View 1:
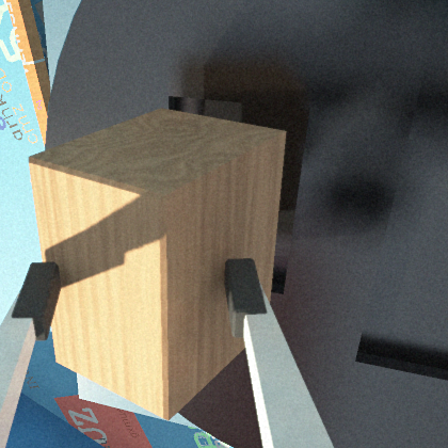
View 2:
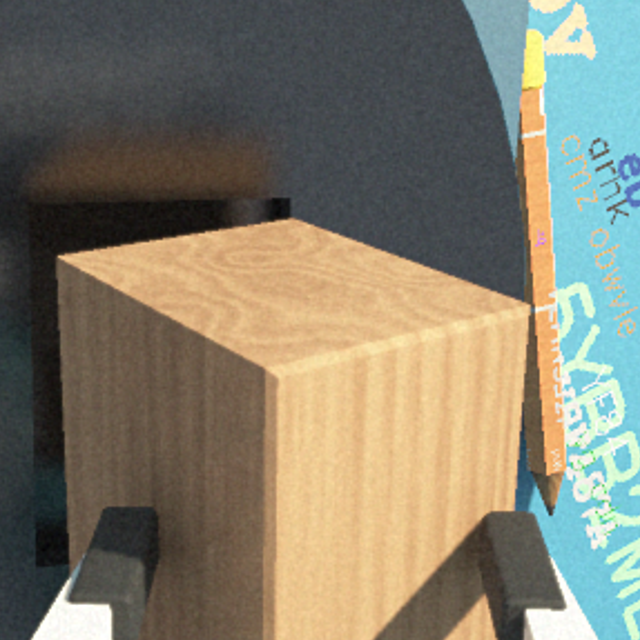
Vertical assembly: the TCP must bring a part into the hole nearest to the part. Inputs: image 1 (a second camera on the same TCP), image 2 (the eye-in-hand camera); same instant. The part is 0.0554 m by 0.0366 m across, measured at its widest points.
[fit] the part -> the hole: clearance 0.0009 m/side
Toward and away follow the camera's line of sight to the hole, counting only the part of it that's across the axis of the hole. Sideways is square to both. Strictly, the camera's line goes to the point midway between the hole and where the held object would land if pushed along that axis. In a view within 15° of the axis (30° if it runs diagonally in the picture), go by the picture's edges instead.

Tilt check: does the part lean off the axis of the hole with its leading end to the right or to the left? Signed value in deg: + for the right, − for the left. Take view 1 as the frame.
17.0

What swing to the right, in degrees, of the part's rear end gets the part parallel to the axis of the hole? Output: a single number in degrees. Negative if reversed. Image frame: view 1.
17.0

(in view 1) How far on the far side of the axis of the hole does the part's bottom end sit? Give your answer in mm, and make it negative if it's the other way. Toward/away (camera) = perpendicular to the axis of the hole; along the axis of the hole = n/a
-0.5

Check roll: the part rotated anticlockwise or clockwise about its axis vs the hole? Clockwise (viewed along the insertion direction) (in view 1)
Anticlockwise

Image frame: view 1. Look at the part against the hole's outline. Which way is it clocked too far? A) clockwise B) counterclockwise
B
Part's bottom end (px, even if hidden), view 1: [217, 219]
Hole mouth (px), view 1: [229, 201]
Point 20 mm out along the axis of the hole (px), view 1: [212, 230]
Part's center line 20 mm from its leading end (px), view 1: [174, 246]
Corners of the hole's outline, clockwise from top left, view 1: [168, 95], [309, 109], [283, 294], [166, 273]
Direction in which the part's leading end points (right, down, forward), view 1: [0.61, -0.43, 0.67]
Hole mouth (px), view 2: [162, 384]
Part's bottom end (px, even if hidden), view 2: [181, 423]
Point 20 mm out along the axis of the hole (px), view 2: [190, 436]
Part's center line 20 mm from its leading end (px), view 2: [260, 474]
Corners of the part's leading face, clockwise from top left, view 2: [60, 260], [284, 224], [280, 555], [75, 626]
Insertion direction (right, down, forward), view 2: [-0.32, -0.28, 0.90]
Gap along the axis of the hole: 13.9 mm
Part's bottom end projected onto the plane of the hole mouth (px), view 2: [162, 388]
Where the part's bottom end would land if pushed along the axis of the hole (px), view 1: [229, 199]
